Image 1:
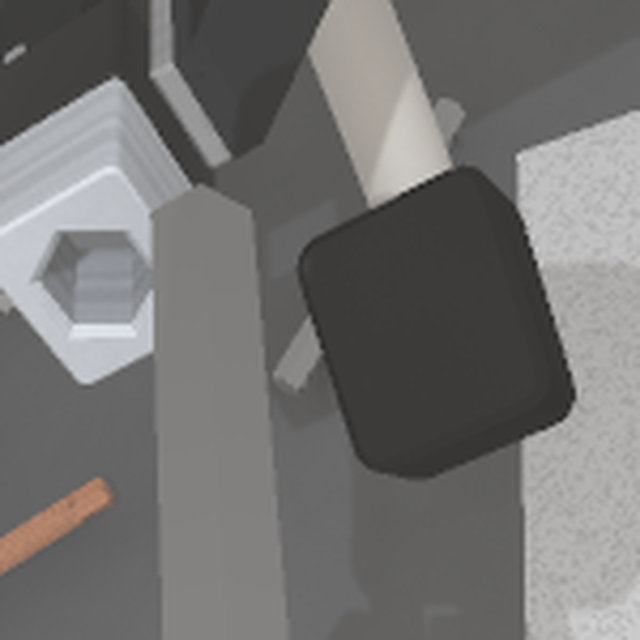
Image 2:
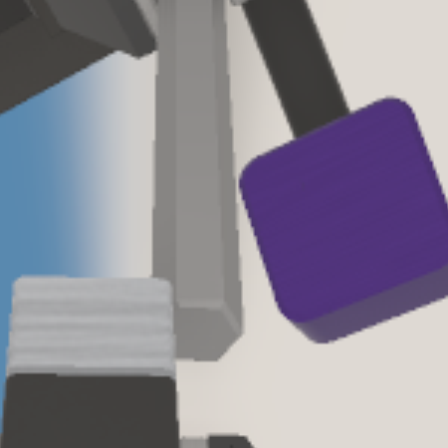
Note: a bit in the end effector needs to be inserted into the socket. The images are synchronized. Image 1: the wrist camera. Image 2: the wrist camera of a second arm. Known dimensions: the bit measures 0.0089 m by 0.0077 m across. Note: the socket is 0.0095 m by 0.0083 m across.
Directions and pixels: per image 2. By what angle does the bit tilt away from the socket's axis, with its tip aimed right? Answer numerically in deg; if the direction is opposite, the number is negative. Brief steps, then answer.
Tip at (197, 334)
50 mm back along its center line: (192, 59)
If it were straight, that would be at (177, 59)
The difference has a component of 15.1 px right
At about 8.13 px/mm, that's 15.1 / 8.13 = 1.9 mm
Its back end leans asin(1.9 / 50) = 2° that way, so its tip points left
Answer: -2
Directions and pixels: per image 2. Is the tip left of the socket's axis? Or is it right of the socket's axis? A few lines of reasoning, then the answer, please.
Tip at (197, 334), socket at (91, 339)
Gap along the axis ≈ 1.2 mm
Pushed straight in, it lands at (197, 343)
Its miss has a component of 105.8 px right
Scale that way ≈ 10.7 px/mm
Offset = 105.8 / 10.7 = 9.9 mm
Answer: right
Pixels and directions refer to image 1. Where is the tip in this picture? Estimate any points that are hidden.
(201, 234)
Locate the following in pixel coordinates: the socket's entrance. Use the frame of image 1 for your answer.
(97, 285)
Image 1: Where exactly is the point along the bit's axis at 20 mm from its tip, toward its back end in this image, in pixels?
(211, 406)
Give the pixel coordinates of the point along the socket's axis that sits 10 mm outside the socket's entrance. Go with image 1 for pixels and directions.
(93, 369)
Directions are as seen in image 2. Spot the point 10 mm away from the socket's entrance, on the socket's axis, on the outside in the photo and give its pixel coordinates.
(93, 270)
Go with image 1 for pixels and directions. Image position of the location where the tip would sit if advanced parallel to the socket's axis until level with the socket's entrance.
(201, 224)
